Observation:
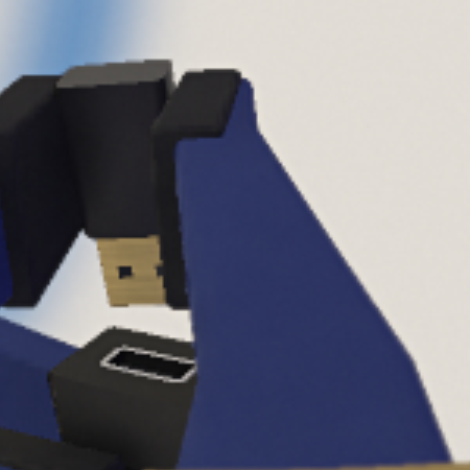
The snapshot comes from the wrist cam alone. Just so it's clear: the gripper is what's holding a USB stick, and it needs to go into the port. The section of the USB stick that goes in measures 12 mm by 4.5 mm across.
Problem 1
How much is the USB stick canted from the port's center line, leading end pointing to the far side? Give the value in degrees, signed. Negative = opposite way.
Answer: +6
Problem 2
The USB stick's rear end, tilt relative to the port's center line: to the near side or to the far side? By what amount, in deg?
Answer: 6° to the near side
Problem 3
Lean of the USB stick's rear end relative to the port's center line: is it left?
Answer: Yes
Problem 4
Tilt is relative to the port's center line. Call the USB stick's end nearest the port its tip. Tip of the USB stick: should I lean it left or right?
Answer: Left.
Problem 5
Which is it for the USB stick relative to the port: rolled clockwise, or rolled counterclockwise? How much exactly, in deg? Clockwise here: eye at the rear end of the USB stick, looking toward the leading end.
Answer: 21° counterclockwise
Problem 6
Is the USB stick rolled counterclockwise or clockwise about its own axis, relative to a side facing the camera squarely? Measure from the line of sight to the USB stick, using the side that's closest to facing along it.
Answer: Clockwise
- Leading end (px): (153, 297)
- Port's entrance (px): (150, 364)
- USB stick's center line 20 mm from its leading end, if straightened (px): (141, 164)
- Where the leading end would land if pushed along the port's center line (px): (159, 356)
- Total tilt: 7°
